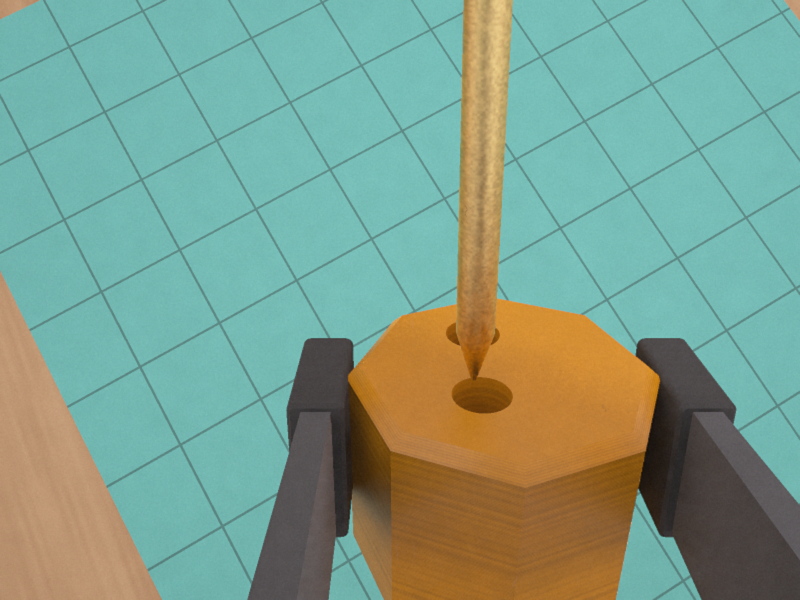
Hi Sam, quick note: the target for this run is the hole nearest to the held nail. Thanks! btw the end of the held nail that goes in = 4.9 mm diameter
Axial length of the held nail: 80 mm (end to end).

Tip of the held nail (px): (473, 378)
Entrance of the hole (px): (482, 394)
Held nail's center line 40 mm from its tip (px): (485, 69)
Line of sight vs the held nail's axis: 53.6°
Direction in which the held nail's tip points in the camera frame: [0.02, 0.86, 0.51]
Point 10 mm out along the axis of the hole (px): (486, 327)
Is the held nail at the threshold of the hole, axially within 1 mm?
Yes
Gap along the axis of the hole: 0.2 mm
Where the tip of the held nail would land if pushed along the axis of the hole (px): (473, 379)
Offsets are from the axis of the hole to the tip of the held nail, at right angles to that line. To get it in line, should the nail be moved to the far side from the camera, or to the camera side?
To the camera side, 3.2 mm.
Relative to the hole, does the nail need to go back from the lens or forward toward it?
Forward toward the lens, 3.2 mm.
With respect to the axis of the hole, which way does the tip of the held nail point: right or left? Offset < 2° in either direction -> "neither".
neither
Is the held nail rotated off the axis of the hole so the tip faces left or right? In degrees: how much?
Right, 0.7°
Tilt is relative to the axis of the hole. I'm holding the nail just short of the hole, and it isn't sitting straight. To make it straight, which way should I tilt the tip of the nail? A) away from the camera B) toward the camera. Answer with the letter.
B
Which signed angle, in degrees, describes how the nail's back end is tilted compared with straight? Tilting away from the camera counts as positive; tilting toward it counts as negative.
-1.6°
